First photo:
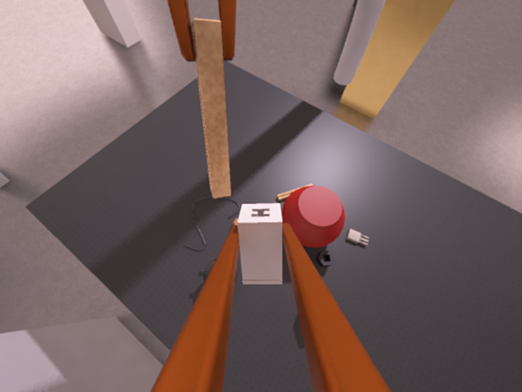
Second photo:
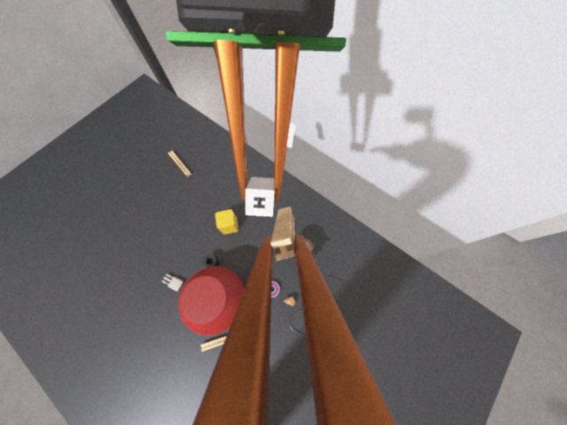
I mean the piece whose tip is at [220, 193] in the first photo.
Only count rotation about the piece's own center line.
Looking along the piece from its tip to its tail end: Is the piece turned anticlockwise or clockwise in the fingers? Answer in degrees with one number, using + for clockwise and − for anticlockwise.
13.9
